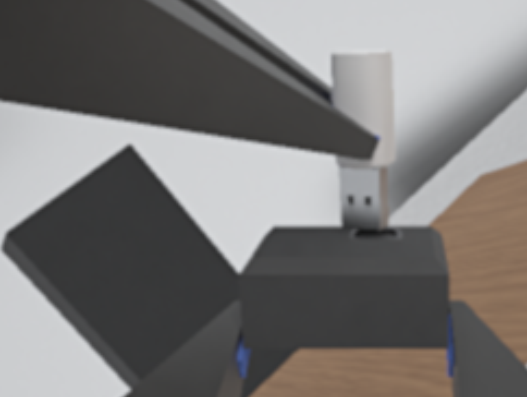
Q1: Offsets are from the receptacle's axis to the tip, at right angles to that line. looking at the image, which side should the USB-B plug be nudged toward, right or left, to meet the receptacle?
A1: right
